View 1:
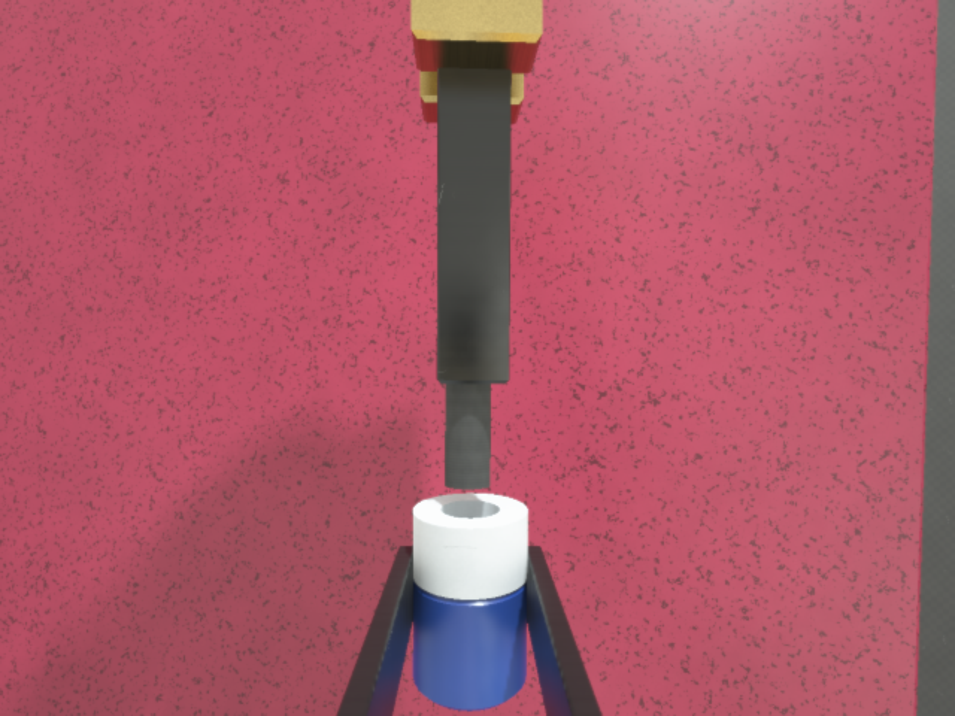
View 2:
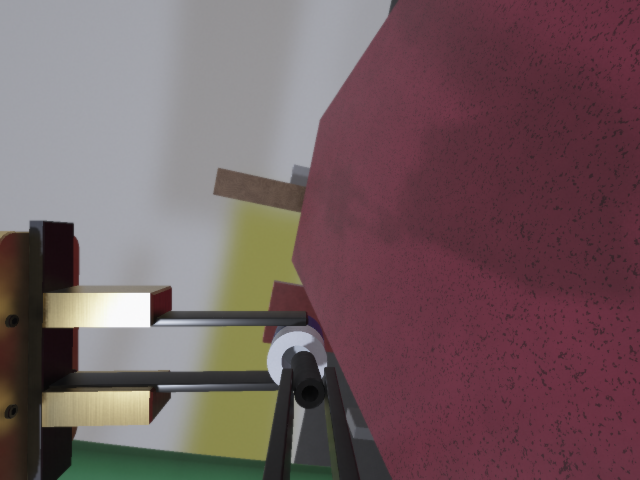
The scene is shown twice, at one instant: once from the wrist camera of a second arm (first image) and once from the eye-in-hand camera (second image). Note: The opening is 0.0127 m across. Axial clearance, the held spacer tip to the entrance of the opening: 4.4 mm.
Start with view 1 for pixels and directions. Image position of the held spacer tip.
x=467, y=485
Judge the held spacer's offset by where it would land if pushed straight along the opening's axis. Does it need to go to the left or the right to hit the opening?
right
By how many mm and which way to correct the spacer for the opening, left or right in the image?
0.7 mm right
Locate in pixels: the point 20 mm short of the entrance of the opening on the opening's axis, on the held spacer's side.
x=470, y=414
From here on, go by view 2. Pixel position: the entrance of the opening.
x=297, y=361
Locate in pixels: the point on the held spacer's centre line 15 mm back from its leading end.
x=306, y=378
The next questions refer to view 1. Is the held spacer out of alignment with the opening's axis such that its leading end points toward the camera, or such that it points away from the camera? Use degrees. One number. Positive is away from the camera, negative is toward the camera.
-5
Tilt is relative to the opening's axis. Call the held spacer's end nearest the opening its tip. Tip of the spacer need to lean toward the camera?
No
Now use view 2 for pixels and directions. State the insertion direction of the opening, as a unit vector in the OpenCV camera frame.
[-0.04, 0.00, 1.00]
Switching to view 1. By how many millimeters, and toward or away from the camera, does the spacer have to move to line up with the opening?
2.5 mm toward the camera.
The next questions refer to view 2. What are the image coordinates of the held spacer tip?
x=303, y=363
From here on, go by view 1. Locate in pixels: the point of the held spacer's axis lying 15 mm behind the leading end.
x=468, y=415
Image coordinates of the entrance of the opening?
x=470, y=509
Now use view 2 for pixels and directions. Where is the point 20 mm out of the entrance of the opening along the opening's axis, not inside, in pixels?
x=295, y=380
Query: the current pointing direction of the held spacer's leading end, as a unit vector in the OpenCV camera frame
[-0.12, -0.01, 0.99]
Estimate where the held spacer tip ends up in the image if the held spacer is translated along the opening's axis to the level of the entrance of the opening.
x=303, y=359
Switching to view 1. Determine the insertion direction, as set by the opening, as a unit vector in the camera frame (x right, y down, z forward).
[0.00, 1.00, 0.03]
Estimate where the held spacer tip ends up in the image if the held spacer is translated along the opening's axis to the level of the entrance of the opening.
x=467, y=505
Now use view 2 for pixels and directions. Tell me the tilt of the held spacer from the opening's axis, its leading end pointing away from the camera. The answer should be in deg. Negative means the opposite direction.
0
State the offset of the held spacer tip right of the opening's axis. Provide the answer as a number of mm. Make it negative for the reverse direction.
2.5
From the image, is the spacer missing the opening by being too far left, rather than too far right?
No
